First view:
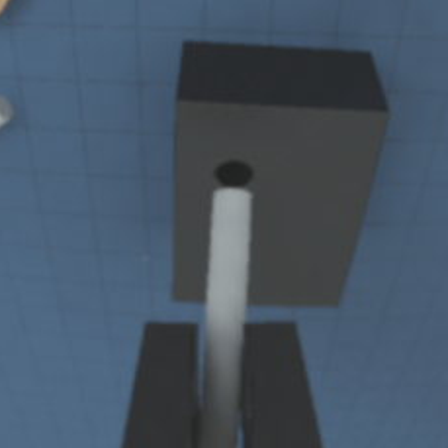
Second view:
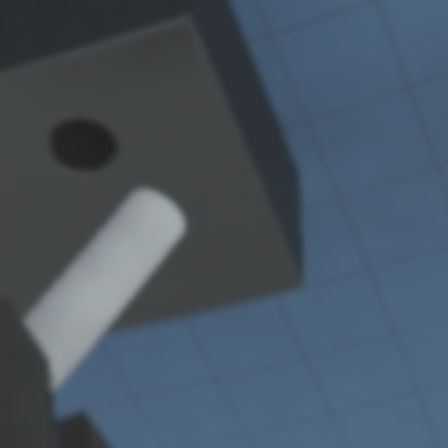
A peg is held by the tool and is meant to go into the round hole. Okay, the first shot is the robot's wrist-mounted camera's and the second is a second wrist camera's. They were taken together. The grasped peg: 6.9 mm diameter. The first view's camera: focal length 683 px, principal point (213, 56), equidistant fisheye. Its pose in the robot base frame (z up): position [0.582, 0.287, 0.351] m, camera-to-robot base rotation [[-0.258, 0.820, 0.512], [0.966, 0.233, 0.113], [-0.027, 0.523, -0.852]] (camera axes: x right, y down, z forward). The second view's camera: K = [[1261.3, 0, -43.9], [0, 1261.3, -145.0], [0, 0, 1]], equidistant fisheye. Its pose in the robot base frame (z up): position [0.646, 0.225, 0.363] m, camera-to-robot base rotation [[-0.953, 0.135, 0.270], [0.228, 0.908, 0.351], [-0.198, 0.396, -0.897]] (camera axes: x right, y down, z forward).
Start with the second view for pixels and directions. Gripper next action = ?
Swing the peg's tail end 26° right and 15° closer to the camera, pivoting on its leading end. Move the peg 9.6 mm left and 6.4 mm farther from the camera. Then slide it straight in.
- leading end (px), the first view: (232, 194)
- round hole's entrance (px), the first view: (234, 176)
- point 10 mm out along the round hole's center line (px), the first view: (233, 208)
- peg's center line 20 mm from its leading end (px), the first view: (226, 300)
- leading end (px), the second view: (157, 213)
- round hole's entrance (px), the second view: (82, 148)
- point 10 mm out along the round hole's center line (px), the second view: (71, 199)
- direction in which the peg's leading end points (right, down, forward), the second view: [0.62, -0.49, 0.61]
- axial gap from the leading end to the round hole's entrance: 18.1 mm
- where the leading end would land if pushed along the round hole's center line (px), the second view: (167, 117)
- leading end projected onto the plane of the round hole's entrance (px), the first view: (232, 134)
